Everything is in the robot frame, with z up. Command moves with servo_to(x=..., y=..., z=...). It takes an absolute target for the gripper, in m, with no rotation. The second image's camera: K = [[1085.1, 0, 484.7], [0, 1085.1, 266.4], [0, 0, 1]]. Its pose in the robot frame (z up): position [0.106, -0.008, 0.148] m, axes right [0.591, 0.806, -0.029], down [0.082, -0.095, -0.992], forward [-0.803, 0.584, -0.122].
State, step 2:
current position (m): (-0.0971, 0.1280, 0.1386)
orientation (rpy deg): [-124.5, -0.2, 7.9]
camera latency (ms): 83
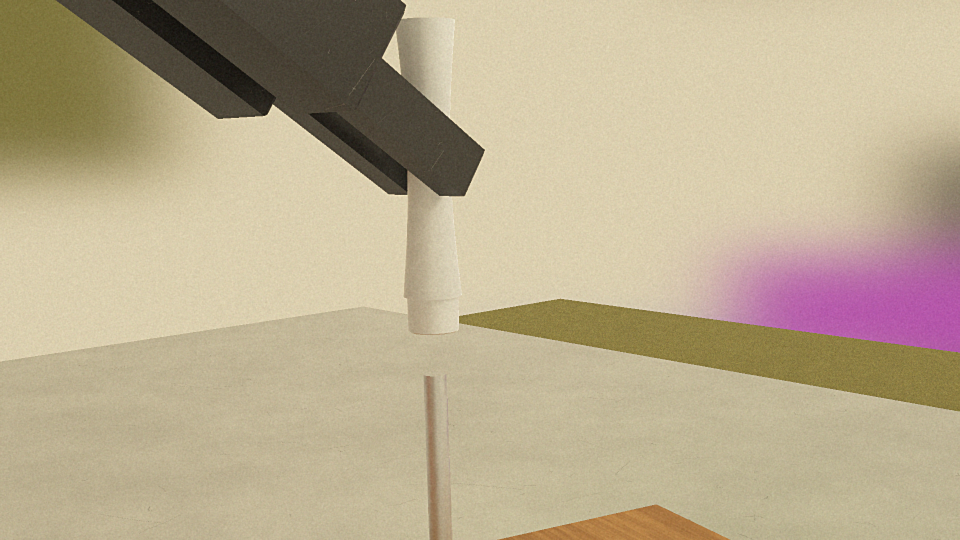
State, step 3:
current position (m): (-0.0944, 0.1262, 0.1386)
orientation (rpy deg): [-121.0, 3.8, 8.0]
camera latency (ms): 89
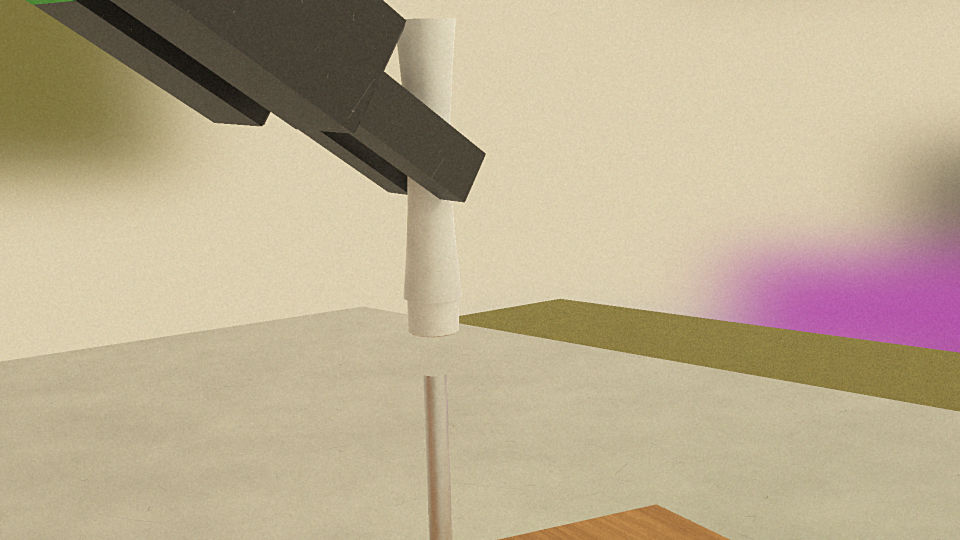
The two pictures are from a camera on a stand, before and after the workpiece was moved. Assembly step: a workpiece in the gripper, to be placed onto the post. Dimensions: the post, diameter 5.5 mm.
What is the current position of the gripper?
(-0.0944, 0.1262, 0.1386)
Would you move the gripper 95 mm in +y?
servo_to(x=-0.0944, y=0.2212, z=0.1386)
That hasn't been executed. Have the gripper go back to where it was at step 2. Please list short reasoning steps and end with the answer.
Now at (-0.0944, 0.1262, 0.1386)
Move by (-0.0027, 0.0018, 0.0000)
x: -0.0944 - 0.0027 = -0.0971
y: 0.1262 + 0.0018 = 0.1280
z: 0.1386 + 0.0000 = 0.1386
=> servo_to(x=-0.0971, y=0.1280, z=0.1386)
